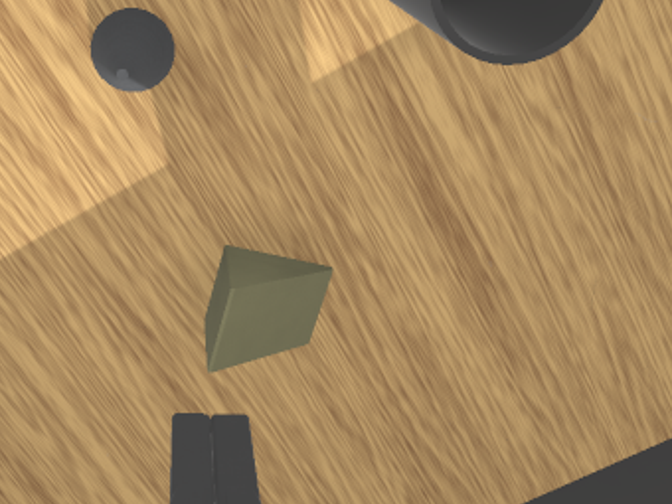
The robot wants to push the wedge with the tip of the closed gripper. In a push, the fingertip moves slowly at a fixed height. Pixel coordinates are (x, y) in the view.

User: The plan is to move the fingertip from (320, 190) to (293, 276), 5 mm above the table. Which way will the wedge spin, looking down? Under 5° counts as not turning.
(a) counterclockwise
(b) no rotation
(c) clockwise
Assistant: c
